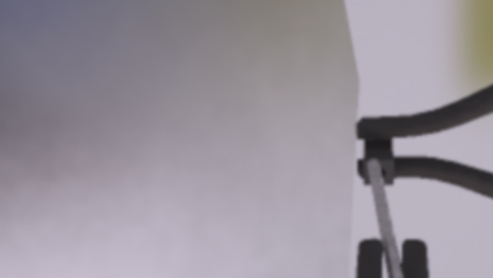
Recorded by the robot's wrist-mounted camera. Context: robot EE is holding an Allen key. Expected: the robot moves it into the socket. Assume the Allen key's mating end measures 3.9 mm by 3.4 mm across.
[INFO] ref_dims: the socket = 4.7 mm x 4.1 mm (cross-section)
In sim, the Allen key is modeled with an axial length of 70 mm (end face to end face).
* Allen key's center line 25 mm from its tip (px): (381, 206)
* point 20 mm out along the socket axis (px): (379, 207)
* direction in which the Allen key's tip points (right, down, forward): [-0.13, -0.48, 0.87]
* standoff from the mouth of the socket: 1 mm
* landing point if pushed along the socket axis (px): (373, 162)
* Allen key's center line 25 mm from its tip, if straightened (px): (373, 207)
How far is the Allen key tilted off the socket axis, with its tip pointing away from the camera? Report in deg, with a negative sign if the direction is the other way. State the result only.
0.1
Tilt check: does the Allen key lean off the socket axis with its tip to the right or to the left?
left
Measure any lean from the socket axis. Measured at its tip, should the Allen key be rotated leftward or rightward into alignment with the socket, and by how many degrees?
Rightward, 5.0°
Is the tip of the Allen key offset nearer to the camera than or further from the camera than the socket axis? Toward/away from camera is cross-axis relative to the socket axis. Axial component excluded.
nearer
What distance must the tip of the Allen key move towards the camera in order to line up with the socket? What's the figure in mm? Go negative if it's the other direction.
-4
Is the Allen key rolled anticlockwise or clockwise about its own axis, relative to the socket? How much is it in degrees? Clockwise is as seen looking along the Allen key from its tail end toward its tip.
Hard to tell from this view: probably between 20.0 degrees clockwise and 21.0 degrees anticlockwise. I'd look again from closer, or from another side.
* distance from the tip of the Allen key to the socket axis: 4 mm
